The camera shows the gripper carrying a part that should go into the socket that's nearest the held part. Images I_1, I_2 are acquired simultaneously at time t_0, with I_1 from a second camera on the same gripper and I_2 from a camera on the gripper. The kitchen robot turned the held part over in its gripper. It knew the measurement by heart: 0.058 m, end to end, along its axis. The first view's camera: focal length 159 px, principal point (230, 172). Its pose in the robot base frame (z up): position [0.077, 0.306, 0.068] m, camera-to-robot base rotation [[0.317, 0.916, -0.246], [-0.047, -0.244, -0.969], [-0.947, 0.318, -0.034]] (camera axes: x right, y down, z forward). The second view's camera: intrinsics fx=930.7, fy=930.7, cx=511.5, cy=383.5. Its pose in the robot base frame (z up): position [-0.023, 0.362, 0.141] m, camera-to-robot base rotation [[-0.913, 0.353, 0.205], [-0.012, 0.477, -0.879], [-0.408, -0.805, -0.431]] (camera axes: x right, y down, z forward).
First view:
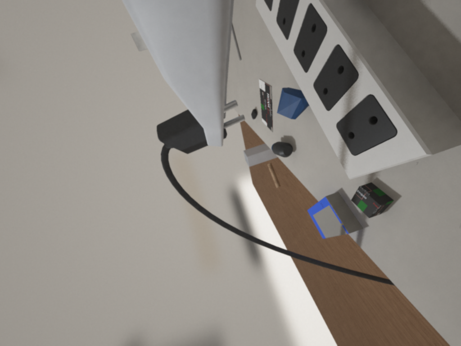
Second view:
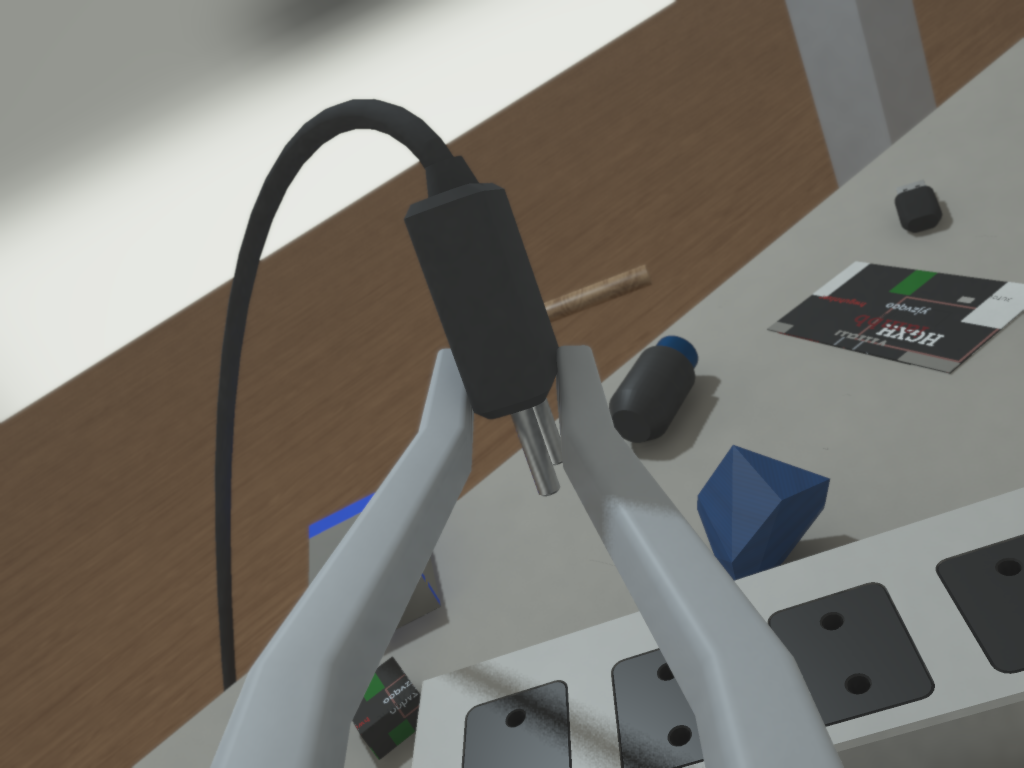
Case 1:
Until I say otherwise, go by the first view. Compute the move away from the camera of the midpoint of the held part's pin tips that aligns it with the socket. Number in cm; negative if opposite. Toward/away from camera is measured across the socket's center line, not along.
0.14

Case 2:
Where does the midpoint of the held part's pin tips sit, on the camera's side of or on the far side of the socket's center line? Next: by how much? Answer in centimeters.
camera's side, 0.14 cm

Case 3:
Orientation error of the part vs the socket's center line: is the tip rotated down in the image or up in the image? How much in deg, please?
up, 6 degrees

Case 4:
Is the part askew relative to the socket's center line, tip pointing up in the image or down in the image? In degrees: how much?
up, 6 degrees

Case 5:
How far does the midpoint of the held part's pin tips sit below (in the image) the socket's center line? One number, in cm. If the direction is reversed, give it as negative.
-0.02

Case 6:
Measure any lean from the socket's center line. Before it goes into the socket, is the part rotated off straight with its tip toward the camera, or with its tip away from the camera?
It's rotated with its tip toward the camera.

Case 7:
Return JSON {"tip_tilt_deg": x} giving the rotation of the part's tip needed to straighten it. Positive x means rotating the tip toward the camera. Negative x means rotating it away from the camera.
{"tip_tilt_deg": -16}
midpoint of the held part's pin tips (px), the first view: (241, 110)
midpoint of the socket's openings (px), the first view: (332, 81)
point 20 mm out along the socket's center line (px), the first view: (306, 89)
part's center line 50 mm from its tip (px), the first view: (181, 137)
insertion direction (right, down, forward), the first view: [0.95, -0.32, 0.03]
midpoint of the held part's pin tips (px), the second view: (554, 476)
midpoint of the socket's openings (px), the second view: (673, 702)
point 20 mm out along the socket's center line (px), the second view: (643, 642)
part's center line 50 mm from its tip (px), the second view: (468, 233)
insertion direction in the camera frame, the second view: [0.41, 0.80, 0.43]
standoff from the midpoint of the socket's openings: 6.92 cm
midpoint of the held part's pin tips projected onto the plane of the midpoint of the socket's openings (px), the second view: (671, 707)
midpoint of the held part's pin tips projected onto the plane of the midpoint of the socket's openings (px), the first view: (333, 80)
